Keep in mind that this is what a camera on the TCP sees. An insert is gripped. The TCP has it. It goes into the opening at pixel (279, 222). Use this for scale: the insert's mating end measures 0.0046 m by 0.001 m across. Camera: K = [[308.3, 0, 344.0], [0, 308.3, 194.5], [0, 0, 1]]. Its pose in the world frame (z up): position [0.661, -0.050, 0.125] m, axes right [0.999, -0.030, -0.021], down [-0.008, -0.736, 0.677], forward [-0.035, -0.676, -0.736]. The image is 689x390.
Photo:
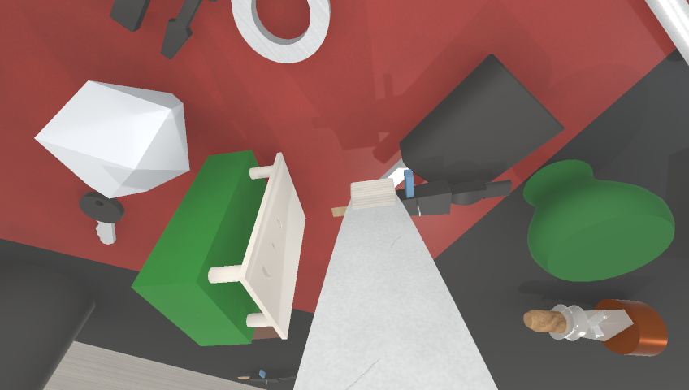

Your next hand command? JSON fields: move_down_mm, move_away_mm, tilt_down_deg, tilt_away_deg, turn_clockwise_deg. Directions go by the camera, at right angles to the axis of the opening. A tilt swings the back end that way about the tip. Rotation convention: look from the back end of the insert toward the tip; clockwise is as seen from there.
{"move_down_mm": 1.9, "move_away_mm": -5.3, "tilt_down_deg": 2, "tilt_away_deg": -2, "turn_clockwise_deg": 0}

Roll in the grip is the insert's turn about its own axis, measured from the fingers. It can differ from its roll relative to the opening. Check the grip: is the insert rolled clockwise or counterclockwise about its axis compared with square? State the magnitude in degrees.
Can't tell exactly from this view: probably between 27° clockwise and 14° counterclockwise. I'd look again from closer, or from another side.

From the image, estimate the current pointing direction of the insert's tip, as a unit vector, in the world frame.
[-0.99, -0.14, 0.05]

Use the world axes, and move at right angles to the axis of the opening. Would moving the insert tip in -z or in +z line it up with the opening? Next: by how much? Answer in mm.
+z, 5.0 mm

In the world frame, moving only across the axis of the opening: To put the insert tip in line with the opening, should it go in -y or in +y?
+y

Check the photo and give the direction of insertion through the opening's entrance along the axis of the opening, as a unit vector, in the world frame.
[-0.99, -0.14, 0.00]
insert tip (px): (332, 212)
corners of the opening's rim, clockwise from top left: (277, 216), (281, 225), (281, 228), (277, 219)
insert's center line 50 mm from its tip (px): (457, 194)
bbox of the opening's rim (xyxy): [277, 216, 281, 228]
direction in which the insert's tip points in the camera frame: [-0.99, 0.14, 0.09]
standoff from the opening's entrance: 20.9 mm
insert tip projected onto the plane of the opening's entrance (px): (283, 217)
